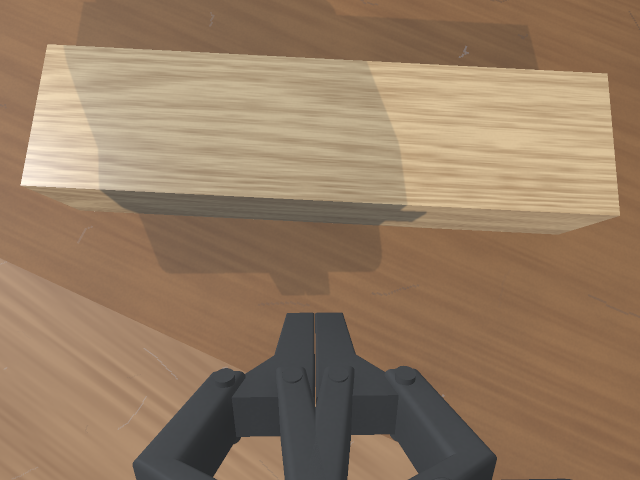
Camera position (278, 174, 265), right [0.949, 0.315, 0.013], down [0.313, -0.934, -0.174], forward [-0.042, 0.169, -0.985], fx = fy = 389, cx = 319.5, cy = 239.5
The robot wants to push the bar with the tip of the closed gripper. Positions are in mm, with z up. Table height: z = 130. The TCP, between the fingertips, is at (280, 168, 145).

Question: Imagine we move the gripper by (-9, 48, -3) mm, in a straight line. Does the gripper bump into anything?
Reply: Yes
